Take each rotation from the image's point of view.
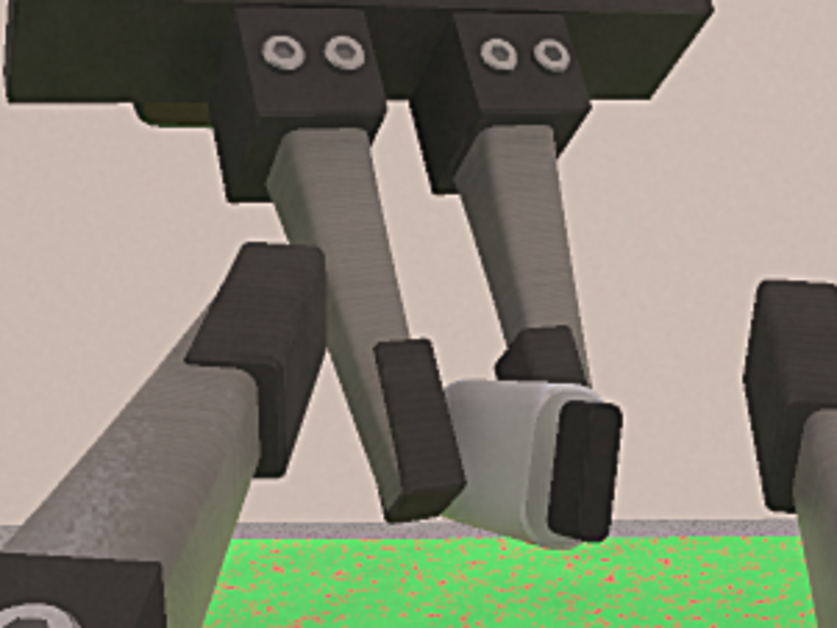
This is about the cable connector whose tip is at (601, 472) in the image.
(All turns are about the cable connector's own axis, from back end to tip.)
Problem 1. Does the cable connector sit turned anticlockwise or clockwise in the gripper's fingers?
Clockwise

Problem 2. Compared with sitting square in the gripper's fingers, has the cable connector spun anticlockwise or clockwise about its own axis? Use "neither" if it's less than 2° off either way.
Clockwise
